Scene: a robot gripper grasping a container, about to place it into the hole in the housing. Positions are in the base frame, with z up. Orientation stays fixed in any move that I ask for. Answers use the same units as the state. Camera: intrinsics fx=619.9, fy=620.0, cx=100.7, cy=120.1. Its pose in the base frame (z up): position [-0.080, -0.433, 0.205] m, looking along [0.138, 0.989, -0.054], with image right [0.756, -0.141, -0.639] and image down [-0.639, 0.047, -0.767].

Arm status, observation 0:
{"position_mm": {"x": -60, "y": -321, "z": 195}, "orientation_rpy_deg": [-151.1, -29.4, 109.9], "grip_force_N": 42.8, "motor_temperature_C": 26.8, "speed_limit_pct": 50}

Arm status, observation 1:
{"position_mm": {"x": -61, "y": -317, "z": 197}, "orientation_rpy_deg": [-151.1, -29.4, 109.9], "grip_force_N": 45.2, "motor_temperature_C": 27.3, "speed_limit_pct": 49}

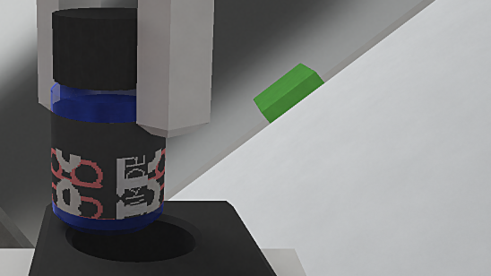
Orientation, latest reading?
[-151.1, -29.4, 109.9]
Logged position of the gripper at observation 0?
{"x": -60, "y": -321, "z": 195}
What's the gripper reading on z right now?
197 mm
